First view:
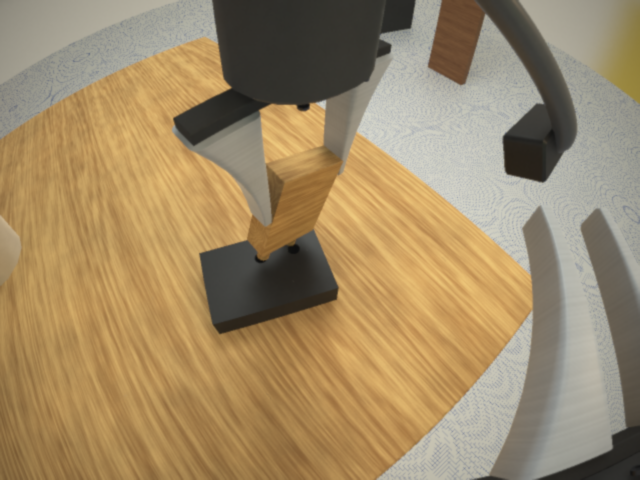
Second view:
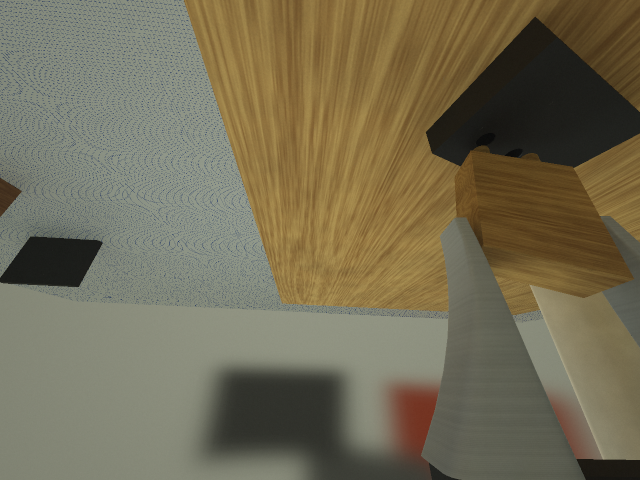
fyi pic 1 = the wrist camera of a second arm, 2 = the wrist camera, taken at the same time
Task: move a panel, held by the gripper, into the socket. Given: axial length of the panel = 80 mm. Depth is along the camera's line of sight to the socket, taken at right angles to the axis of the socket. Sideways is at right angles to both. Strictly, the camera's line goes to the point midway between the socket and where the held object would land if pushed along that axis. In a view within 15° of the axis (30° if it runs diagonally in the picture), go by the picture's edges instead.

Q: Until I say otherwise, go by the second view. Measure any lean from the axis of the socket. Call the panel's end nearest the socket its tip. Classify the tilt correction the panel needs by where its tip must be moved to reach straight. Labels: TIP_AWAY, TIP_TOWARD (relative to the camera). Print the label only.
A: TIP_TOWARD
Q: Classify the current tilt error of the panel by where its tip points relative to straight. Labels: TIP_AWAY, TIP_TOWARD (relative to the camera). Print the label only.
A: TIP_AWAY
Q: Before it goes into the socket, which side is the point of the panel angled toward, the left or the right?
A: It's angled toward the right.
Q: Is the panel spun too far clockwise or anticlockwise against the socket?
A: anticlockwise
